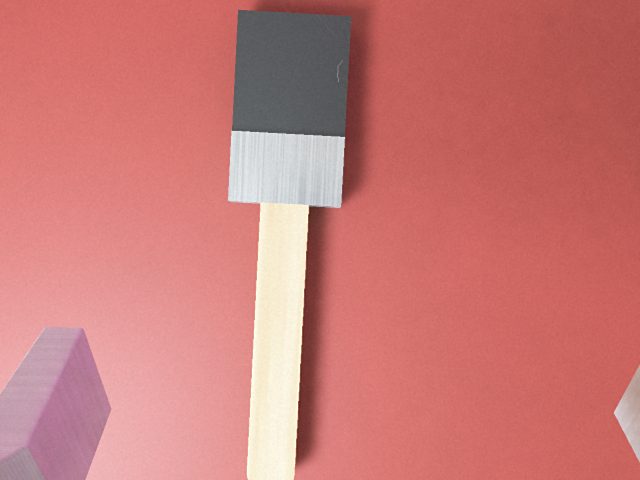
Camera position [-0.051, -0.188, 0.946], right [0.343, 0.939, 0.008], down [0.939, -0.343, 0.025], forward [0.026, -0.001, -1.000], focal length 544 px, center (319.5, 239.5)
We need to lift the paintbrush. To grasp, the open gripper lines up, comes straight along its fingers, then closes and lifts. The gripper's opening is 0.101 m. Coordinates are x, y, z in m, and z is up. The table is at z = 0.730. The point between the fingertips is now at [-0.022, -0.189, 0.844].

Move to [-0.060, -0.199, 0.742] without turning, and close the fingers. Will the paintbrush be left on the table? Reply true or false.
false

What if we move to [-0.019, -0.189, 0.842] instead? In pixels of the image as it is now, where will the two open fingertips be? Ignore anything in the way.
[108, 379] and [629, 383]

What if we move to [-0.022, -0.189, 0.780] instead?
[182, 315] and [511, 318]

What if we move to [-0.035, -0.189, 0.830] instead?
[102, 293] and [573, 297]
